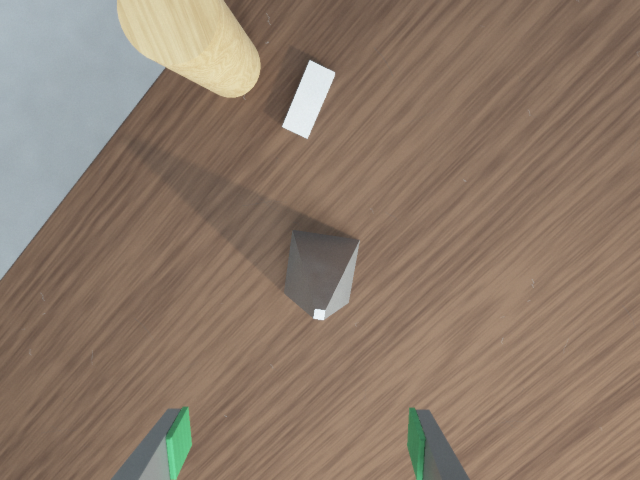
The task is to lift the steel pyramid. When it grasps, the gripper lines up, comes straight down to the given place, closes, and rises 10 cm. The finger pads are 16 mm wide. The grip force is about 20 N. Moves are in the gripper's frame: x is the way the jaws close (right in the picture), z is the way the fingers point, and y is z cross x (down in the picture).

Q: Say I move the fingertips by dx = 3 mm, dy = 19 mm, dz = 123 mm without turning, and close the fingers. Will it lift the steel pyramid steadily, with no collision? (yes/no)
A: no

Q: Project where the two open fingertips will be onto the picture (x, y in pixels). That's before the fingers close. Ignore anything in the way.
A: (258, 324) and (373, 324)

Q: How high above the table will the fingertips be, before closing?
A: 76 mm
